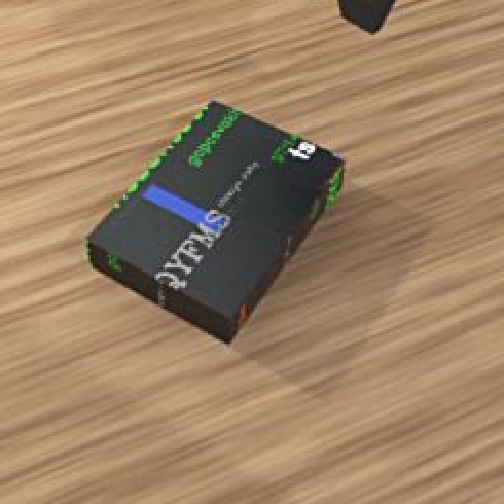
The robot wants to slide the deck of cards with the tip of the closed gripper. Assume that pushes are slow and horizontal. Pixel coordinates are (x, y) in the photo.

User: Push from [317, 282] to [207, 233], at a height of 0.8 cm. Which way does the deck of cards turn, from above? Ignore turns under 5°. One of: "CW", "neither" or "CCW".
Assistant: CW
